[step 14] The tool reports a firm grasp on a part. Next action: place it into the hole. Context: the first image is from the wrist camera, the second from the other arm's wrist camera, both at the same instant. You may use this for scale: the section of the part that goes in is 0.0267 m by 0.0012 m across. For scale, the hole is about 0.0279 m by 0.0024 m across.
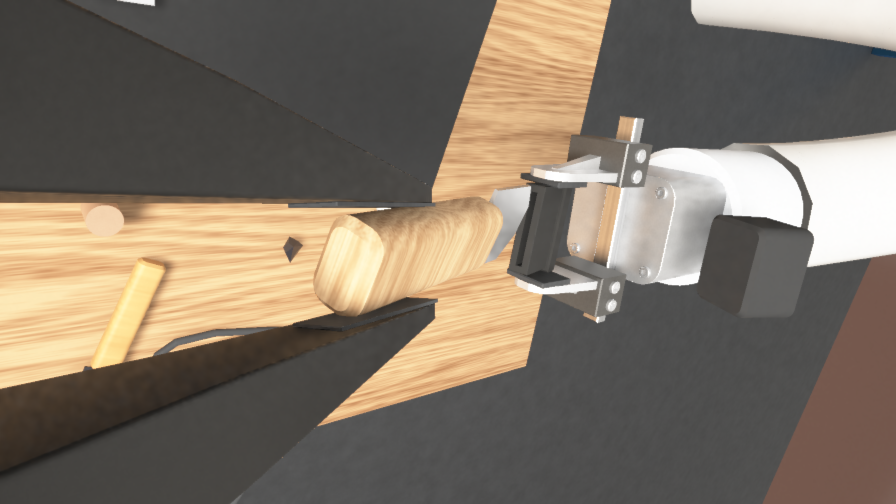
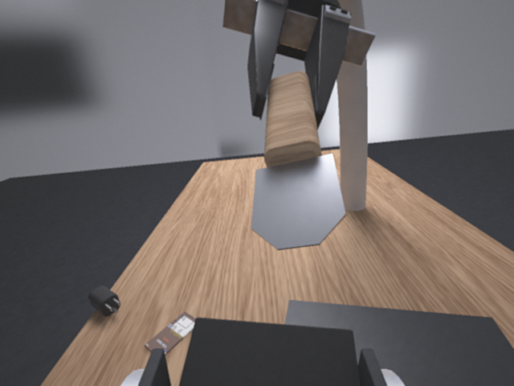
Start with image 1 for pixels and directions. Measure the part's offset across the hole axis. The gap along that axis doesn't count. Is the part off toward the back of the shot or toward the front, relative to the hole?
Toward the front

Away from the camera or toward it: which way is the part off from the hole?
toward

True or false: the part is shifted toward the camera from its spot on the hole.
True

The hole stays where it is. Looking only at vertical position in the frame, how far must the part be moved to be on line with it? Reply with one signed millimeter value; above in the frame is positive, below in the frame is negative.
-3.5 mm

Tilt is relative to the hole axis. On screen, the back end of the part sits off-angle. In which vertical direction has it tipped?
Down

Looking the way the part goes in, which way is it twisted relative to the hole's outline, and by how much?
Clockwise, 15°

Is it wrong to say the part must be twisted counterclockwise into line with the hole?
No

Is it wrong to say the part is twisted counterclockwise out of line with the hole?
Yes

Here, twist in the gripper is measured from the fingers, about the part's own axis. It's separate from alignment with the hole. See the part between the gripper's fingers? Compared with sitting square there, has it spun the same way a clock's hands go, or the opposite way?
It has spun the same way as a clock's hands, by 30°.

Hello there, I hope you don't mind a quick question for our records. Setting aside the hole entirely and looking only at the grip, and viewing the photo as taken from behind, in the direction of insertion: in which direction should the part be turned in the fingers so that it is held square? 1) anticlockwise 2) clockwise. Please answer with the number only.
1
